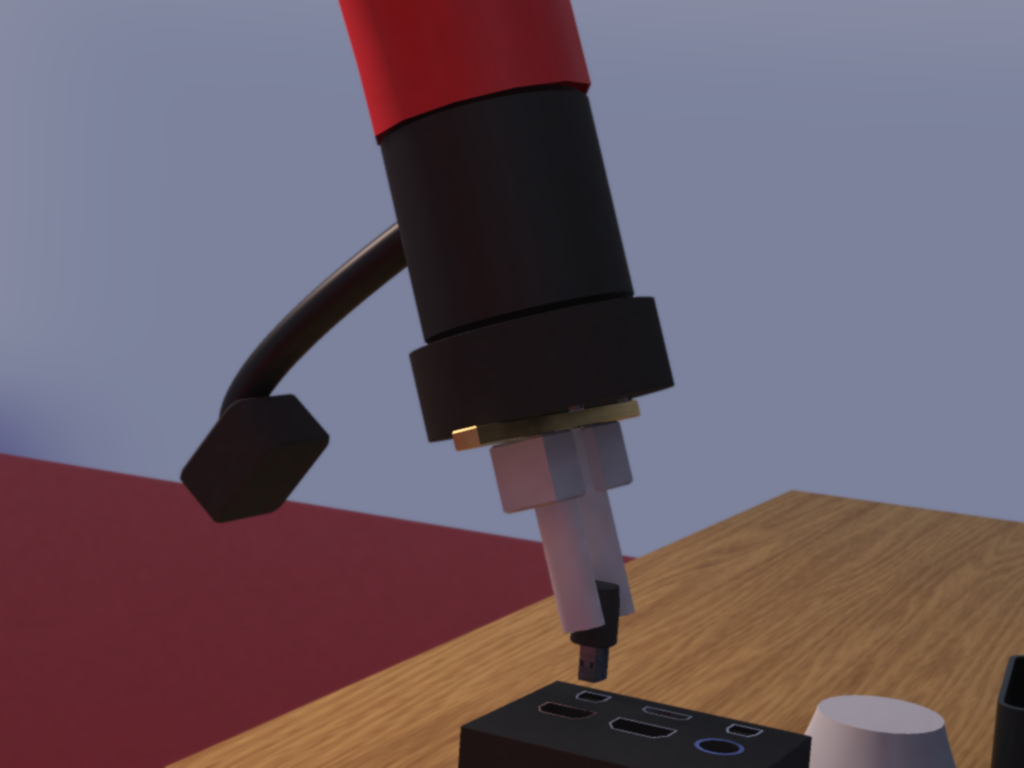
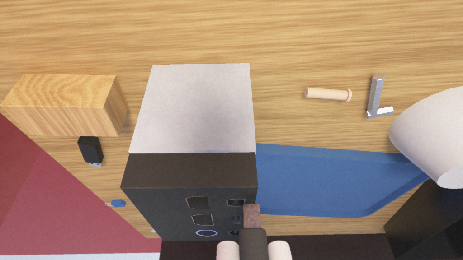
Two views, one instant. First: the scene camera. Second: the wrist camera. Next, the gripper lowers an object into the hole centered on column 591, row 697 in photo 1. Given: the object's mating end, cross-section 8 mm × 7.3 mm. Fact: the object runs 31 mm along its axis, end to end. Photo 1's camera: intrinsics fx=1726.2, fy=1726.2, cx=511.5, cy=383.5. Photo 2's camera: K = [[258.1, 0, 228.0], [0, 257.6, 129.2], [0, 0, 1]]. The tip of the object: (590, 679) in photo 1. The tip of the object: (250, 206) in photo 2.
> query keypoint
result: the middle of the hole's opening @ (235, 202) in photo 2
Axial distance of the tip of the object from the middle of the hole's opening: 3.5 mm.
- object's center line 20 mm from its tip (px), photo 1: (595, 618)
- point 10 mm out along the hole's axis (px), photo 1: (594, 666)
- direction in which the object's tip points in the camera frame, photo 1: [-0.07, 0.99, 0.11]
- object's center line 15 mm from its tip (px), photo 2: (252, 239)
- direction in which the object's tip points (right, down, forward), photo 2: [0.00, -0.79, 0.61]
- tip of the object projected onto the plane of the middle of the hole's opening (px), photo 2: (250, 199)
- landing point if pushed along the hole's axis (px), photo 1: (589, 689)
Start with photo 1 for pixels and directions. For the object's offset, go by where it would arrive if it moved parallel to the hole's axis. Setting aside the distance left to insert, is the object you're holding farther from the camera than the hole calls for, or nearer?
Farther
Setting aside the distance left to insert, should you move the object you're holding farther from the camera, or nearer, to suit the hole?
Nearer
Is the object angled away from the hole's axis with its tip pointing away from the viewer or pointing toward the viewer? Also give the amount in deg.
0°
